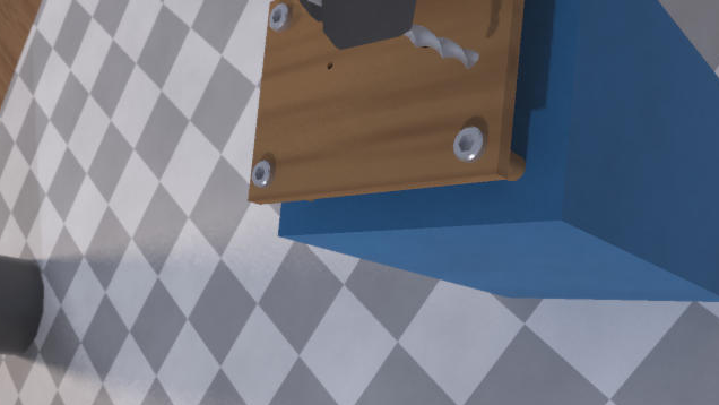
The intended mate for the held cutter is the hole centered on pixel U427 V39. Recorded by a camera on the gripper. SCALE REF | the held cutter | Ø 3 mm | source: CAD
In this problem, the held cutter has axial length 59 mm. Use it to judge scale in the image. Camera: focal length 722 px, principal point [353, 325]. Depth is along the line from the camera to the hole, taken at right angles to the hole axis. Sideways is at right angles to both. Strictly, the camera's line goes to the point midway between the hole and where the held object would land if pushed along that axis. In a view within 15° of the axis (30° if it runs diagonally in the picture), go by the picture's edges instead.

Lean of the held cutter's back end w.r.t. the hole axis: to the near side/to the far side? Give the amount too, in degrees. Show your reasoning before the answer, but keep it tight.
Leading end at [472, 60]
10 mm back along its center line: [441, 46]
If it were straight, that would be at [439, 37]
The difference has a component of 6.1 px to the near side
At about 4.58 px/mm, that's 6.1 / 4.58 = 1.3 mm
Its back end leans asin(1.3 / 10) = 7° that way, so its leading end points to the far side
Answer: 7° to the near side

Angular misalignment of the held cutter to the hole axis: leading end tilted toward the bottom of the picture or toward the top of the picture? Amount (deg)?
6° up

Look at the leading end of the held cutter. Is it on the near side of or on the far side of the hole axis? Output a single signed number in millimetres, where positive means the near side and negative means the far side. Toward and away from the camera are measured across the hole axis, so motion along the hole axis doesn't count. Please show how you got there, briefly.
Leading end at [472, 60], hole at [427, 39]
Gap along the axis ≈ 5.0 mm
Pushed straight in, it lands at [488, 71]
Its miss has a component of 68.9 px to the near side
Scale that way ≈ 4.11 px/mm
Offset = 68.9 / 4.11 = 16.8 mm
Answer: 16.8

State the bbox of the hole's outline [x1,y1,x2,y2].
[419, 30, 434, 48]

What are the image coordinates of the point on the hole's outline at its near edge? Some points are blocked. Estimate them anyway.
[432, 42]

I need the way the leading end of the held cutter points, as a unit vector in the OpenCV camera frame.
[0.63, -0.06, 0.77]
